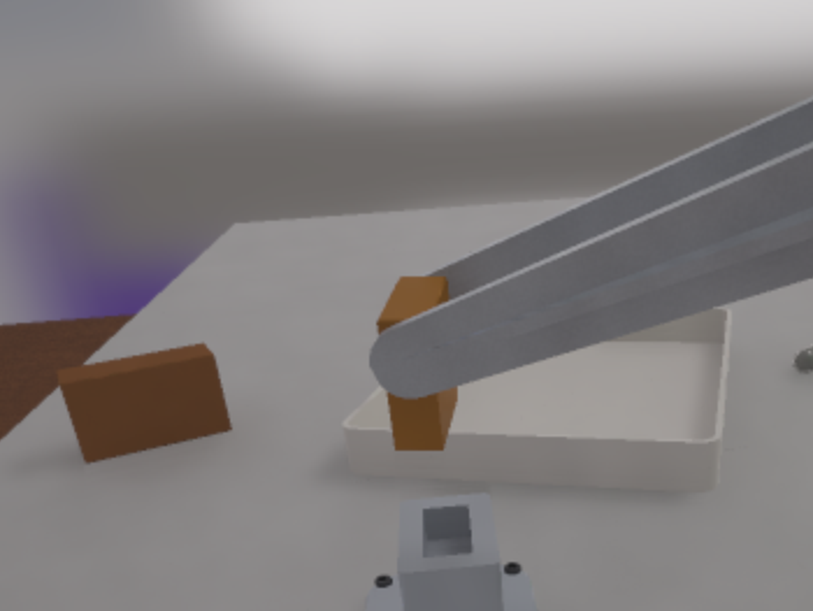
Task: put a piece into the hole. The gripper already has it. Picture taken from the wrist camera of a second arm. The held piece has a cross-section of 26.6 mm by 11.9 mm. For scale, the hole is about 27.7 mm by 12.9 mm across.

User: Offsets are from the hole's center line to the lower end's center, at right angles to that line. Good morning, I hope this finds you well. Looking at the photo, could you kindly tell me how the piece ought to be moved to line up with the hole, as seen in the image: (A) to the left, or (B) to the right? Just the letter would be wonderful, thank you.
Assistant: B

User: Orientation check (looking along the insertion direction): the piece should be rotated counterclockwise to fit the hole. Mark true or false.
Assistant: True

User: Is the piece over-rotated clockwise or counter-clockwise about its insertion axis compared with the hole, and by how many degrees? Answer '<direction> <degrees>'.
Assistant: clockwise 10

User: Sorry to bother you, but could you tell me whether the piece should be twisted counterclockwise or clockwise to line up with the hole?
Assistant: Counterclockwise

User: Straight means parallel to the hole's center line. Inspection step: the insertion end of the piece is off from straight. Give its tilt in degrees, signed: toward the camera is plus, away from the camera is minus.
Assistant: -7°

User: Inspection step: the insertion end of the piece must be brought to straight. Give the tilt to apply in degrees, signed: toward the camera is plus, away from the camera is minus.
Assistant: 7°

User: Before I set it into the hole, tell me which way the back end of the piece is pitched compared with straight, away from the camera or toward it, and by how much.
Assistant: Toward the camera by 7°
